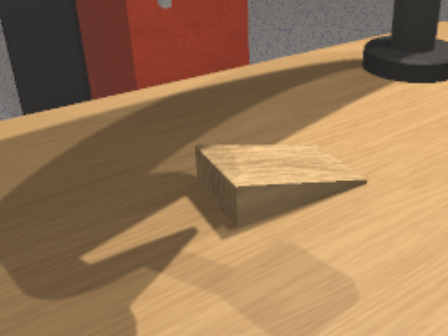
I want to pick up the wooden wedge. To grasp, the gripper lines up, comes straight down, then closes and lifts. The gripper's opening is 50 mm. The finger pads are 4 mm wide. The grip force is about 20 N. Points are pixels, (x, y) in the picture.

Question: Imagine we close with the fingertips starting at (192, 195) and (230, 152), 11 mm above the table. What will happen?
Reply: It slips out as the fingers close.
